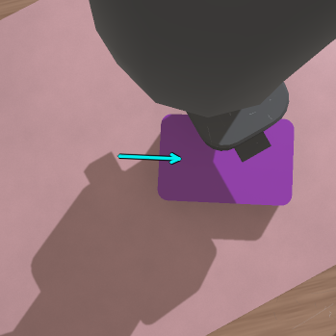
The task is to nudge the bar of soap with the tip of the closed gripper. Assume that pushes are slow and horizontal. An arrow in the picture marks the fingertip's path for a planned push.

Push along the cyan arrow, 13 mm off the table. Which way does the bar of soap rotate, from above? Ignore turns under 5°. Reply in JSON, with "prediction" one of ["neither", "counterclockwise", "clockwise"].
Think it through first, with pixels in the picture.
The push goes from (119, 156) to (179, 158).
In the picture, it goes mostly right.
The center of mass is at (225, 159).
The push's line passes through the center of mass.
Pushing right, through the center of mass, slides it with almost no turn.
Answer: {"prediction": "neither"}
